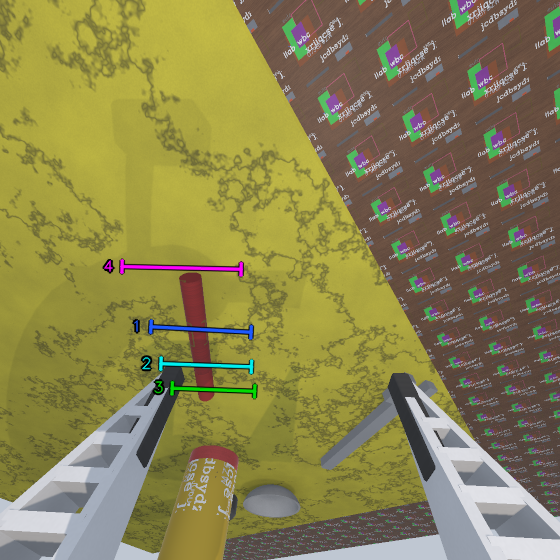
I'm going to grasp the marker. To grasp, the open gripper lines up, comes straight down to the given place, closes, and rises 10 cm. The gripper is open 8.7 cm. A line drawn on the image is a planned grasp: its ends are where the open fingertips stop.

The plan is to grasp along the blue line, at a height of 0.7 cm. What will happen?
It's held firmly, and lifts cleanly.
